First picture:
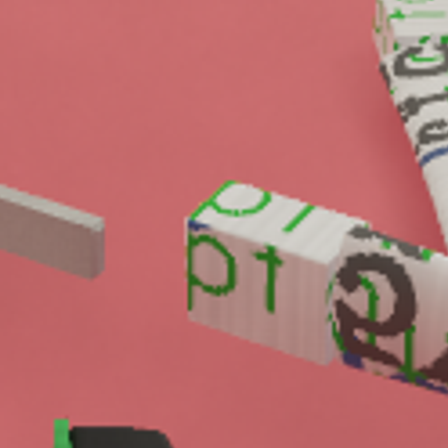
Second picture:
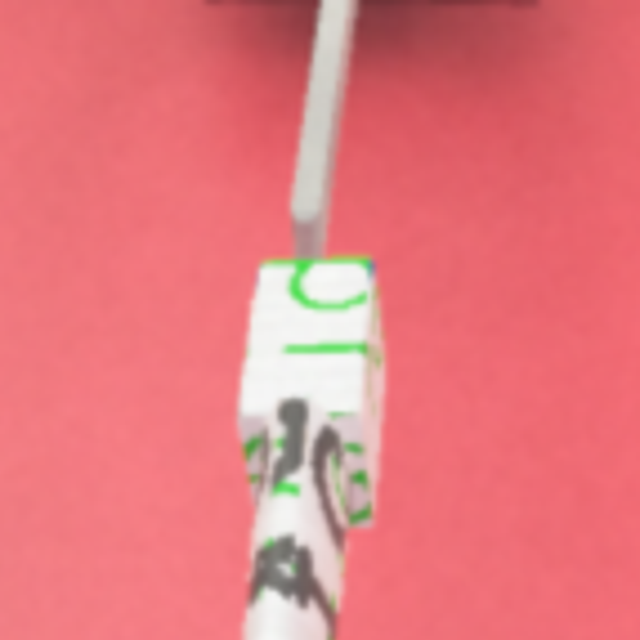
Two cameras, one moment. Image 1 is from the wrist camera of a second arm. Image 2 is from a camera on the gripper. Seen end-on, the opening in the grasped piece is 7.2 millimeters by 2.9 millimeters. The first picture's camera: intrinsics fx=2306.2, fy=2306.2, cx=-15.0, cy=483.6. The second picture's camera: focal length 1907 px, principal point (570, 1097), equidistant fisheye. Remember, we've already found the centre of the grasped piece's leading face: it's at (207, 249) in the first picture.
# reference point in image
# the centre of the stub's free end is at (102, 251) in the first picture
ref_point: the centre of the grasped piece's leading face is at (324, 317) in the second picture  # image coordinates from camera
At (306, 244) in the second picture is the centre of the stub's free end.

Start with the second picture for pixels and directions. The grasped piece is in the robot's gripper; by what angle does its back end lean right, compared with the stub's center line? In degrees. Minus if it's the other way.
0.0
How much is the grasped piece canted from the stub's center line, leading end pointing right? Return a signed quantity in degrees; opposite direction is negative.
0.0
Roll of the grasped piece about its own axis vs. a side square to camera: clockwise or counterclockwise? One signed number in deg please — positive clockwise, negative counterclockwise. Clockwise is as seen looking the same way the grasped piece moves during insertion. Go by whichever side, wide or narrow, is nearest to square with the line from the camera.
-10.0
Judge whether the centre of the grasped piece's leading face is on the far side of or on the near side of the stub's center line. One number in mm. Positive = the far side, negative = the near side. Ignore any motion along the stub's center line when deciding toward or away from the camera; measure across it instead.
-3
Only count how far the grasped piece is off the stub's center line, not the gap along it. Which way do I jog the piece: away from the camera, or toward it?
away
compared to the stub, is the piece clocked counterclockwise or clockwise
counterclockwise
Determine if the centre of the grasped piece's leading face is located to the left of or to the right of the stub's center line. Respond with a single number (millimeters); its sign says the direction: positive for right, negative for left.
2
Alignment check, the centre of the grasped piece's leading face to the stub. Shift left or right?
left
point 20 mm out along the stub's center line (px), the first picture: (264, 305)
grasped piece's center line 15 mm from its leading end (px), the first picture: (333, 290)
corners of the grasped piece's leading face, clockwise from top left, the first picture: (184, 218), (228, 177), (228, 279), (186, 321)
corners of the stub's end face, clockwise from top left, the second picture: (297, 220), (311, 220), (314, 268), (300, 268)
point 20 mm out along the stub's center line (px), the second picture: (284, 416)
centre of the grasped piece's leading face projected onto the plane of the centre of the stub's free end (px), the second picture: (335, 222)
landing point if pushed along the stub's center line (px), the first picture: (114, 220)
